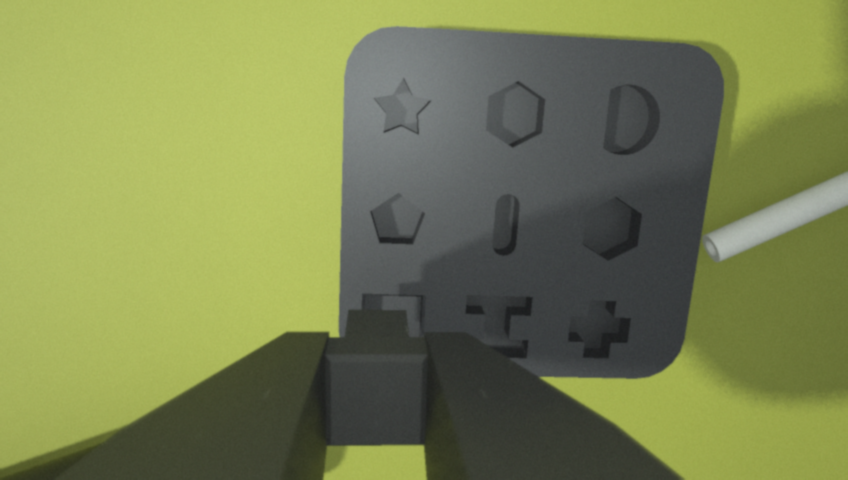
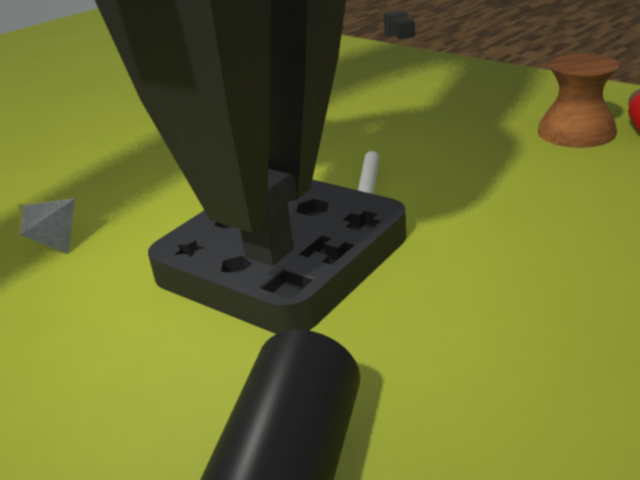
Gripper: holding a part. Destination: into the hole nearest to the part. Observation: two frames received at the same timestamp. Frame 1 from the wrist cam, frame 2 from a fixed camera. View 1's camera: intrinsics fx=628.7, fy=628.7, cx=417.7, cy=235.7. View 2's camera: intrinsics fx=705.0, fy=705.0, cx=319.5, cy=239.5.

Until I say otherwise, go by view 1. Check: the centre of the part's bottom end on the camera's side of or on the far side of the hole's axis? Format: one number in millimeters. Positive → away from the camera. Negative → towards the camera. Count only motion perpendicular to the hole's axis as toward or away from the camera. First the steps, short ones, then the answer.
View 1: tip at (377, 336), hole at (392, 324)
View 2: tip at (269, 253), hole at (287, 282)
Let g be the gap along the axis, d the offset away from view 1's camera, and s the offset to the right in view 1
s ≈ -3.8 mm
In view 1 it looks 2.5 mm out along the axis: 0.37 g + 0.93 d + 0.03 s = 2.5
In view 2 it looks 11.8 mm out along the axis: 0.83 g - 0.36 d + 0.44 s = 11.8
Solving: g = 14.9 mm, d = -3.1 mm
Answer: -3.1

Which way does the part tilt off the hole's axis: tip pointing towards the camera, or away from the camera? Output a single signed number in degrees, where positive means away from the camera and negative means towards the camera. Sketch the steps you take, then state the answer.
If it were straight, the part would be seen about 23° from end-on
It's seen about 23° from end-on
Its back end leans 23 - 23 = 0°
Answer: 0
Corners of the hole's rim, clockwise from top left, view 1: (364, 296), (423, 297), (420, 351), (362, 350)
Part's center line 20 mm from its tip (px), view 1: (376, 376)
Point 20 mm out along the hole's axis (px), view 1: (394, 358)
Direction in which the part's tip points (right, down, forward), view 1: [-0.06, -0.24, 0.97]
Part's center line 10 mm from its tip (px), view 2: (266, 230)
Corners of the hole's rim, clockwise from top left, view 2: (260, 287), (283, 268), (313, 278), (290, 298)
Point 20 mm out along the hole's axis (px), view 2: (280, 238)
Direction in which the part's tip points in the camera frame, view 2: [0.09, 0.85, 0.52]
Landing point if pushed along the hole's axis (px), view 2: (274, 286)
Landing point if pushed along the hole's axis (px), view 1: (377, 313)
